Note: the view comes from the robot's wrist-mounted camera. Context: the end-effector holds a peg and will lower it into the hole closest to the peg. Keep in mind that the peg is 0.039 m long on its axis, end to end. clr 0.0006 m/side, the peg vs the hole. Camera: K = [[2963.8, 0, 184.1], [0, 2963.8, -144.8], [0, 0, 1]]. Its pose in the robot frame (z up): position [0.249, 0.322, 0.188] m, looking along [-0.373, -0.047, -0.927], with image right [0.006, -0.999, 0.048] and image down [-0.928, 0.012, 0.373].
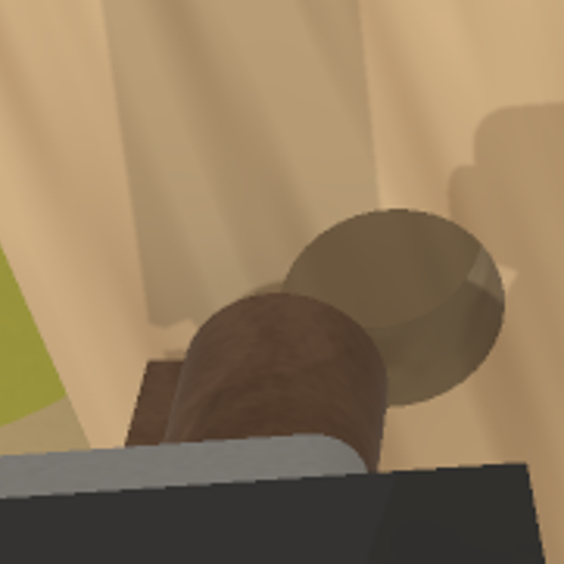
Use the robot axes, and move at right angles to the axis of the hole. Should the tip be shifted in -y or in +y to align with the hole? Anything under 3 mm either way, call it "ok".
-y
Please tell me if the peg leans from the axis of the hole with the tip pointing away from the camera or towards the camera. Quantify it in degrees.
1.9 deg away
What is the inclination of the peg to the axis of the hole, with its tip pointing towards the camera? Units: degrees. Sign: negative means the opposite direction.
-1.9
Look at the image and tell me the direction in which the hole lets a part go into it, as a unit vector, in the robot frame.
[0.00, 0.00, -1.00]
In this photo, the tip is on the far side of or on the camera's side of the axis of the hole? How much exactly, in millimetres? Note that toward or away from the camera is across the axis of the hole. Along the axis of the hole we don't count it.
1.1 mm to the far side
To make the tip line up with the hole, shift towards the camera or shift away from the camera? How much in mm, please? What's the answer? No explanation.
1.1 mm towards
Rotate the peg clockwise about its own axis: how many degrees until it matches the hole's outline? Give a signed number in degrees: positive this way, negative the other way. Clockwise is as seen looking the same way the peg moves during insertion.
-15.3
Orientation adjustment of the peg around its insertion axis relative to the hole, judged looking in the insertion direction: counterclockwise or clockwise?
counterclockwise
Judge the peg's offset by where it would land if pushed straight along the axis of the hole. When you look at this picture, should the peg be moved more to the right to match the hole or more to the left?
right
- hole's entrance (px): (391, 309)
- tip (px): (286, 375)
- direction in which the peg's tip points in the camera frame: [0.13, -0.37, 0.92]
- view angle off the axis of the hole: 31.4 deg
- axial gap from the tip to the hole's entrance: 2.4 mm
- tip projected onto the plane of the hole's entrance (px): (282, 349)
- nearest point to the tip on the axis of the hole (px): (397, 335)
